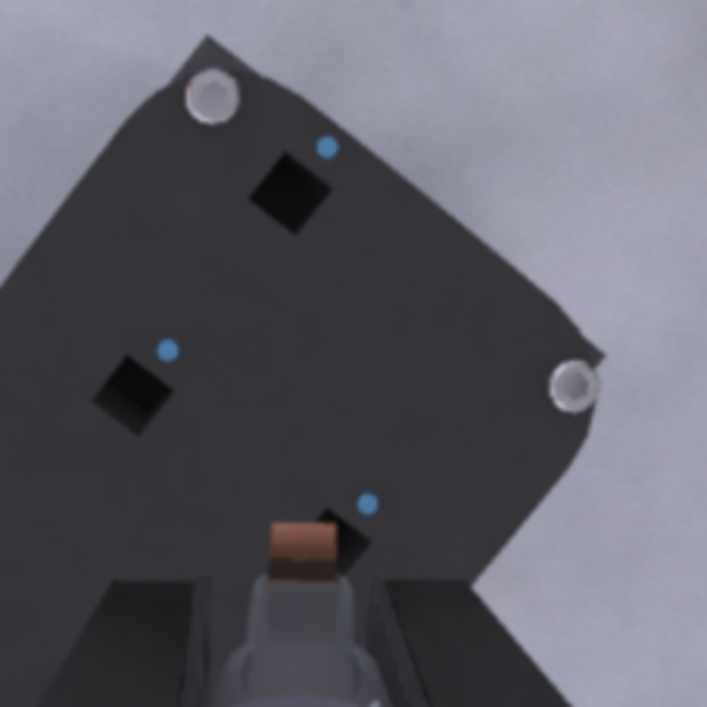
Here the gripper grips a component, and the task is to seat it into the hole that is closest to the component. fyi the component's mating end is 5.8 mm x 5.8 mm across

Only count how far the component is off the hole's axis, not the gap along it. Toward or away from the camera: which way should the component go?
Away from the camera
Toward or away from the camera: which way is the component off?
Toward the camera
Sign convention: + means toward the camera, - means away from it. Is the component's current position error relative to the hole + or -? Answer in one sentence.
The error is +.
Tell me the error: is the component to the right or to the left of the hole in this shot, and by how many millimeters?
To the left, 2.9 millimeters
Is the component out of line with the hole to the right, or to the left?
left
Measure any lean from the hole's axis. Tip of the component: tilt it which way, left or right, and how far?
3° to the left
